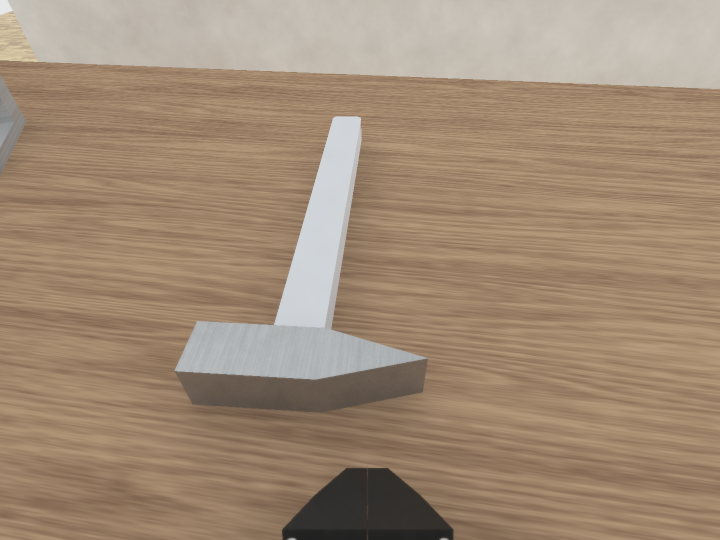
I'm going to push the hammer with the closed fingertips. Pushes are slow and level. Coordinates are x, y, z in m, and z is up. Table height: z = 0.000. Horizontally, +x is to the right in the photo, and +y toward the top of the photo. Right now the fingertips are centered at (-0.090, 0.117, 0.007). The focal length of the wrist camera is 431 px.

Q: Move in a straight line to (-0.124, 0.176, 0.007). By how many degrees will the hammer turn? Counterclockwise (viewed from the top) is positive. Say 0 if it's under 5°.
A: 0

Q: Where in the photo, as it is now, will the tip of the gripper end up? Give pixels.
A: (289, 341)

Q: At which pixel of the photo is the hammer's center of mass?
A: (293, 338)

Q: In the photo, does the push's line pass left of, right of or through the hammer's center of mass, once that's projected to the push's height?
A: Through it

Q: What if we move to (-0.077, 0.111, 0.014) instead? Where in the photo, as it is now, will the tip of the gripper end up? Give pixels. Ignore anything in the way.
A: (409, 491)
